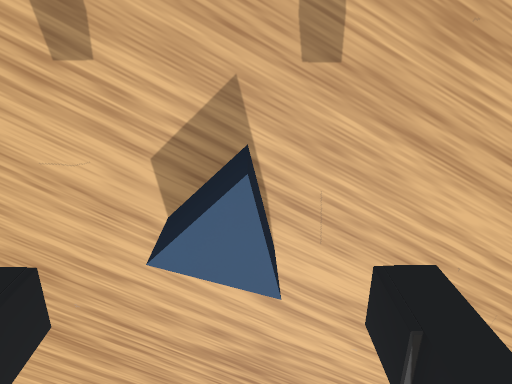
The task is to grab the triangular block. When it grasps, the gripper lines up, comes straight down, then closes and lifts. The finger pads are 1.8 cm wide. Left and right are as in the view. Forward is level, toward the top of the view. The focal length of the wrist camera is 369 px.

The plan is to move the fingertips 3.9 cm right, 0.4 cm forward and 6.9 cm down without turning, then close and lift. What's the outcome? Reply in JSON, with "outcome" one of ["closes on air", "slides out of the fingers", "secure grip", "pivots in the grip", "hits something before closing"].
{"outcome": "hits something before closing"}
